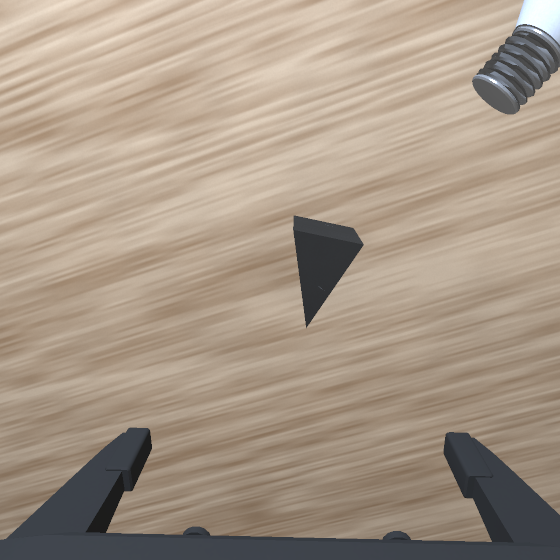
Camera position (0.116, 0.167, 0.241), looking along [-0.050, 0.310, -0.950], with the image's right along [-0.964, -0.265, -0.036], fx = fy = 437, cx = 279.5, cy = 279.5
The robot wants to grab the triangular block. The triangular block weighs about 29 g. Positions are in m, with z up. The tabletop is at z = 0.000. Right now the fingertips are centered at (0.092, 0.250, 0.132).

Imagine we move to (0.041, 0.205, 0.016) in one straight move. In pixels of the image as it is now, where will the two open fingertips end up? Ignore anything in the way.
(330, 249) and (497, 249)

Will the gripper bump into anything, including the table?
Yes

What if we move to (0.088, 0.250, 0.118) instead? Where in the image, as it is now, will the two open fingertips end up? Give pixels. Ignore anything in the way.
(178, 412) and (441, 416)

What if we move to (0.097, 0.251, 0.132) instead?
(135, 437) and (426, 442)

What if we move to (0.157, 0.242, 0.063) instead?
(59, 283) and (256, 283)
